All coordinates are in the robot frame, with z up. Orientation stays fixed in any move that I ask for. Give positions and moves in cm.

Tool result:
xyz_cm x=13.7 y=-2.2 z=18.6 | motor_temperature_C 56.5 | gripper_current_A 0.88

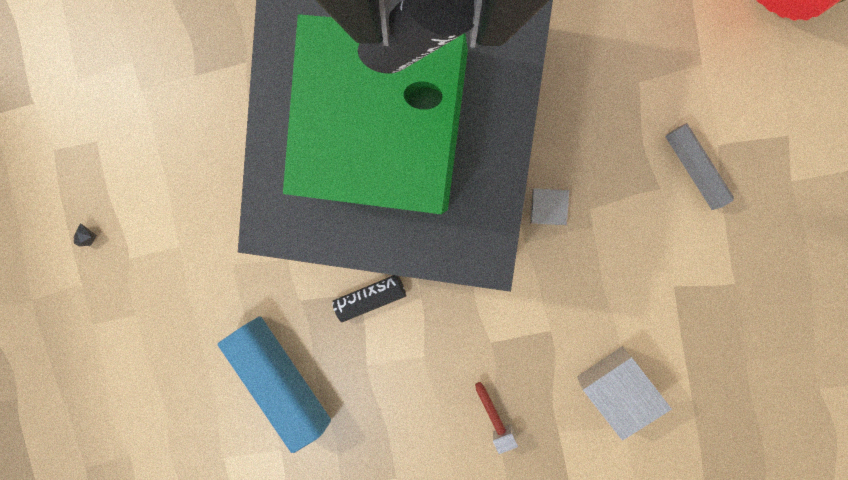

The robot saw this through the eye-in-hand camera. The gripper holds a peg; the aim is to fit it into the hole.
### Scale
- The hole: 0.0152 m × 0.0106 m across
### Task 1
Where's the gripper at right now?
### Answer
x=13.7 y=-2.2 z=18.6
